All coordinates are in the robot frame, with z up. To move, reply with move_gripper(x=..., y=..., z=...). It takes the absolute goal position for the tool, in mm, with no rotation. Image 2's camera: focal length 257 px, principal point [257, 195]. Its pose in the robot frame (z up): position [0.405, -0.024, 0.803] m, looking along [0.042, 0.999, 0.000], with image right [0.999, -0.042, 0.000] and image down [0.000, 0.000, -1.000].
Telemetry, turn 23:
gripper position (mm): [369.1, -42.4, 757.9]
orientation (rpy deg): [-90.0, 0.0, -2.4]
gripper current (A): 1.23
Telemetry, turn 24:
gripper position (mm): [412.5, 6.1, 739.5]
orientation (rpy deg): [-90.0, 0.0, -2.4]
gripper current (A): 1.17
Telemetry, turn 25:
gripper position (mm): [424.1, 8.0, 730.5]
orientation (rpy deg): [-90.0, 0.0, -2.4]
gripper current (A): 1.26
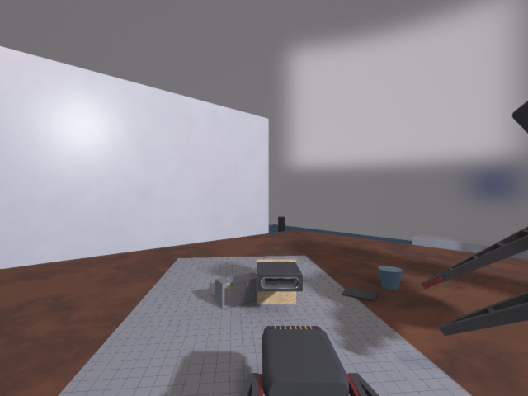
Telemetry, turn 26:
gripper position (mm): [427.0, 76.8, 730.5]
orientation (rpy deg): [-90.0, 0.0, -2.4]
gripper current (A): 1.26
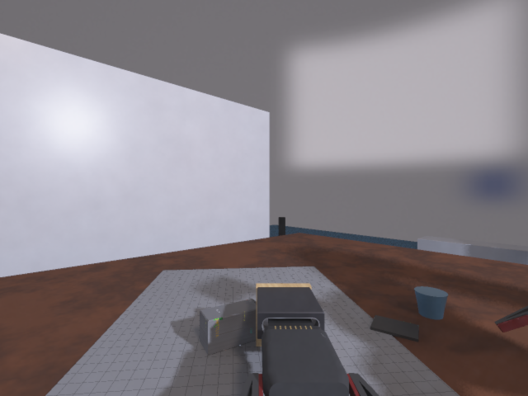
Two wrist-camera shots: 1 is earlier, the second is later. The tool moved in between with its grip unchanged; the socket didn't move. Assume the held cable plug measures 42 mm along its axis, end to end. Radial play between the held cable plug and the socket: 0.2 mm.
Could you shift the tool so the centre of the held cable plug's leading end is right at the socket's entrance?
move_gripper(x=427.3, y=83.9, z=730.5)

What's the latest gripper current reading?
1.26 A

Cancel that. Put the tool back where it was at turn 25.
move_gripper(x=424.1, y=8.0, z=730.5)
